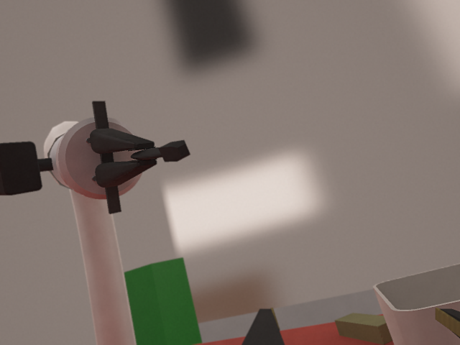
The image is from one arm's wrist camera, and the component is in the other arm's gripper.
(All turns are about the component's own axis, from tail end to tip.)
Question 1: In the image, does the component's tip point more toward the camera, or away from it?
toward
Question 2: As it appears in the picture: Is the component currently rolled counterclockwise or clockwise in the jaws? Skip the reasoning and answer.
counterclockwise
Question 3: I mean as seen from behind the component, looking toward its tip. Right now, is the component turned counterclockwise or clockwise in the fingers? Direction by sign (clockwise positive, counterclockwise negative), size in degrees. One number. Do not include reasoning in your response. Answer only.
18
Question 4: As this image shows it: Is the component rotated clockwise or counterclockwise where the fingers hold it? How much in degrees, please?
counterclockwise, 18°
